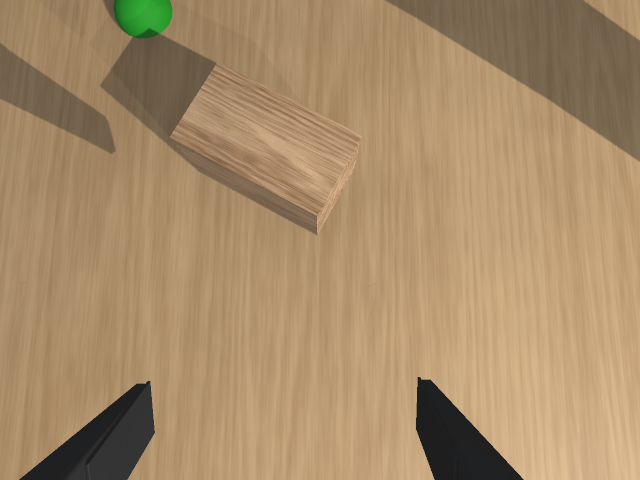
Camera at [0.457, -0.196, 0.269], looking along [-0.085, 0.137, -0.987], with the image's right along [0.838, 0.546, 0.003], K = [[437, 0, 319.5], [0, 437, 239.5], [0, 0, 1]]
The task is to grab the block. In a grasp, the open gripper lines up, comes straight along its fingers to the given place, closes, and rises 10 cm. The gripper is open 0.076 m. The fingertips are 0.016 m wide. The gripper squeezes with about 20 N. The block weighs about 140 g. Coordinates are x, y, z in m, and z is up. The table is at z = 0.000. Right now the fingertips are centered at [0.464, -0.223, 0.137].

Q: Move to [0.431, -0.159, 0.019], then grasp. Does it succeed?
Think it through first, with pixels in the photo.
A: Open fingertips: [249, 233] and [379, 231]
Their height above the table: 0.019 m
Way in: clear.
The fingers overlap it by 0.017 m from their tips.
They meet a corner or a slope.
That's too steep for friction to hold.
Answer: No.

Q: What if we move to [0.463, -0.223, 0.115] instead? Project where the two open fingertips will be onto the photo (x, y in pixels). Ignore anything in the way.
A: [174, 391] and [399, 388]

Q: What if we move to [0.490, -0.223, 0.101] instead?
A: [247, 426] and [455, 423]

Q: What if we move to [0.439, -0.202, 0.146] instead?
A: [114, 296] and [386, 292]

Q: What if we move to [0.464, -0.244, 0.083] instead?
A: [173, 422] and [361, 419]

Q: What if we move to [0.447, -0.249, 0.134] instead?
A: [55, 448] and [317, 444]

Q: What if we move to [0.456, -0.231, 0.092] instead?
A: [168, 387] and [363, 384]

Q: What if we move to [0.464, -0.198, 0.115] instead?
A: [220, 328] and [440, 325]
